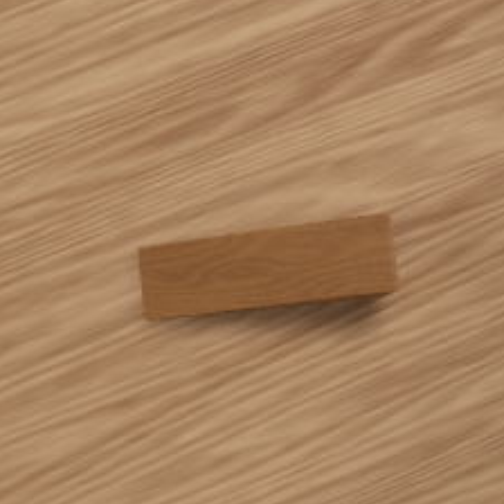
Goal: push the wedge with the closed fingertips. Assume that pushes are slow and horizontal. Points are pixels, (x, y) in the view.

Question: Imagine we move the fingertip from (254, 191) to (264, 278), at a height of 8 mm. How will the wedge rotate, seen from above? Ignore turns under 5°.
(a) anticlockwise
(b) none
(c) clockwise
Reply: a
